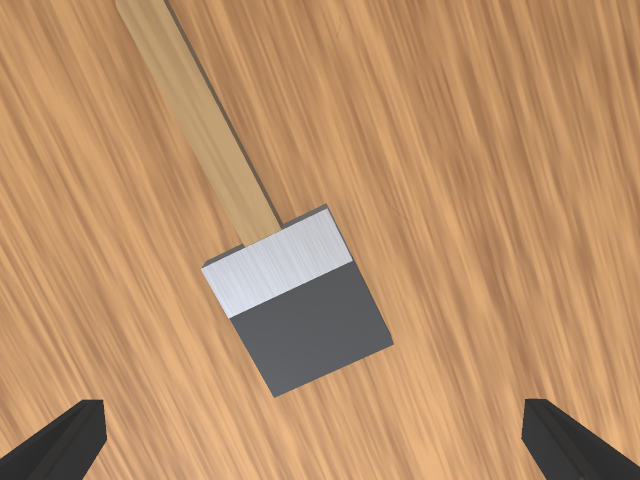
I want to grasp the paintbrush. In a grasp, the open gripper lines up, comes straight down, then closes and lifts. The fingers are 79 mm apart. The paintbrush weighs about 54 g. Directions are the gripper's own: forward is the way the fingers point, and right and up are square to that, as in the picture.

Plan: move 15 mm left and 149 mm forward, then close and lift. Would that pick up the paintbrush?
Yes.
